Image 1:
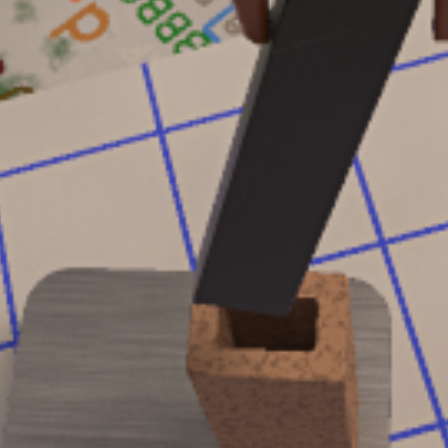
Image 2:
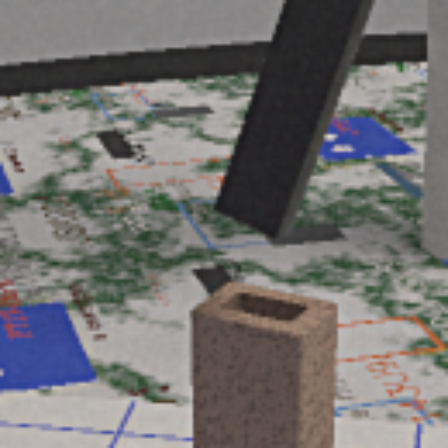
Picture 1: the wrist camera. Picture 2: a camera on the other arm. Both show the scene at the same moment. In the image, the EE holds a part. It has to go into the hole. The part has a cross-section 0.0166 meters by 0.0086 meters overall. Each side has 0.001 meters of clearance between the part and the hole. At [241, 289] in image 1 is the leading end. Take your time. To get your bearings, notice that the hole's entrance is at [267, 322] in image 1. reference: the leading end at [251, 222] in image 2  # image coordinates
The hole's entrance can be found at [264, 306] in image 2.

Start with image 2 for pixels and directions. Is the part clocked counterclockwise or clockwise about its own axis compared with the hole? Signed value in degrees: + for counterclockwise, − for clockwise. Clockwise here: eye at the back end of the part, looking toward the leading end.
1
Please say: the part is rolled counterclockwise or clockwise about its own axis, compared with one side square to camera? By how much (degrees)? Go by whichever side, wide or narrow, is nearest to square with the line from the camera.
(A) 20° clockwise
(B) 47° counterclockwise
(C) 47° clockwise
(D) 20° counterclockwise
A
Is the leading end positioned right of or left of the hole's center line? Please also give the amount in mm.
left, 3.0 mm
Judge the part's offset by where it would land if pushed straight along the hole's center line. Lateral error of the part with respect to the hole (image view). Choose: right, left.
Left
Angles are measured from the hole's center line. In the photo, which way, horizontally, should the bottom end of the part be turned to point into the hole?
Right
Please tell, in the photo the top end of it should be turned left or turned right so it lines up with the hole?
left
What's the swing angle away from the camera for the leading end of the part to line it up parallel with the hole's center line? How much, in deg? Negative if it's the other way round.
3
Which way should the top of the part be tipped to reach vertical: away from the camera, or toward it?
toward
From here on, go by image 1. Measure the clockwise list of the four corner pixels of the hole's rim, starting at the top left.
[220, 293], [318, 297], [315, 352], [215, 348]
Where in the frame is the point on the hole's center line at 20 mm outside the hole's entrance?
[256, 281]
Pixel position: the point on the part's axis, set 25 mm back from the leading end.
[271, 205]
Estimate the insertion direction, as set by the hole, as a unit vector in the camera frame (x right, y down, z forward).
[0.12, 0.49, 0.86]
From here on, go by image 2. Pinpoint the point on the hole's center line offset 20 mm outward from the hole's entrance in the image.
[264, 225]
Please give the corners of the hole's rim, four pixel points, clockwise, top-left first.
[218, 307], [239, 291], [310, 306], [290, 322]
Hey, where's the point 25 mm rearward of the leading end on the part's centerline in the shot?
[287, 120]
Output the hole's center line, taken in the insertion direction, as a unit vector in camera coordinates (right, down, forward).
[0.06, 0.86, 0.51]
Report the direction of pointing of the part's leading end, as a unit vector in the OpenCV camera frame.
[-0.27, 0.83, 0.49]
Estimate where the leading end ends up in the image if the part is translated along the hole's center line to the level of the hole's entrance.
[251, 307]
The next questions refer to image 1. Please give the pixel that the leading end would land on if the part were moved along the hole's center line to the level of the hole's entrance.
[253, 331]
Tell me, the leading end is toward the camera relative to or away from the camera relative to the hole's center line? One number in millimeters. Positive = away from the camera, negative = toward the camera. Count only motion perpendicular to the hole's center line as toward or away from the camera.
-1.0
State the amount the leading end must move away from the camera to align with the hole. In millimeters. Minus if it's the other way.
1.0
